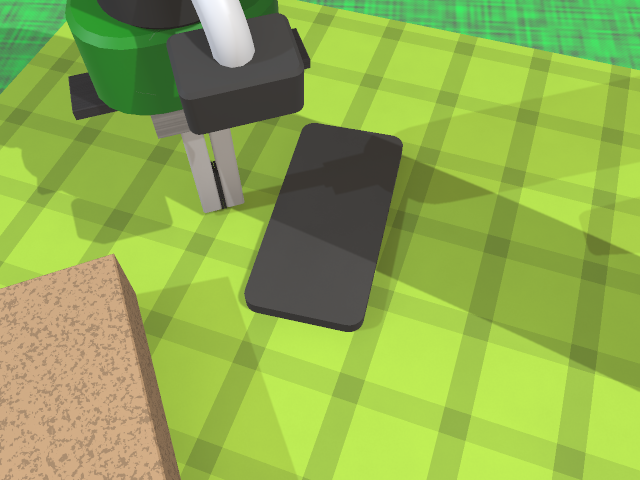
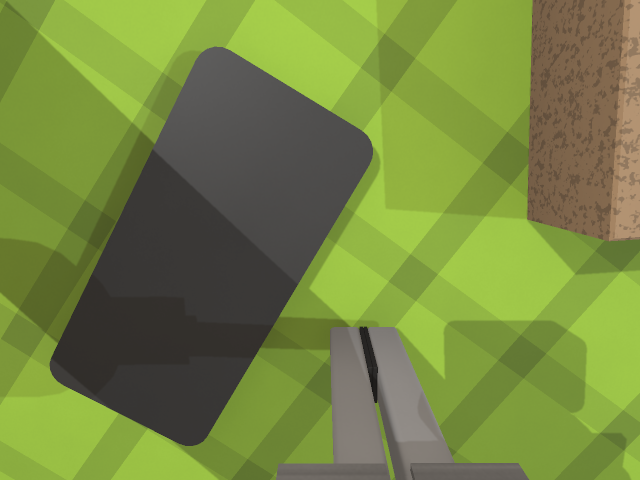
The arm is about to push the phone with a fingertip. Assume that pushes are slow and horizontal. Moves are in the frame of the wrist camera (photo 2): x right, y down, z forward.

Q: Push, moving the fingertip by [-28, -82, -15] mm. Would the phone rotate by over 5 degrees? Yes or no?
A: Yes

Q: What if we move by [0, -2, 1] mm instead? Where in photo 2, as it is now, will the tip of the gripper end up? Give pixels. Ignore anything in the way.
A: [361, 336]

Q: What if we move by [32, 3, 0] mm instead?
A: [447, 349]
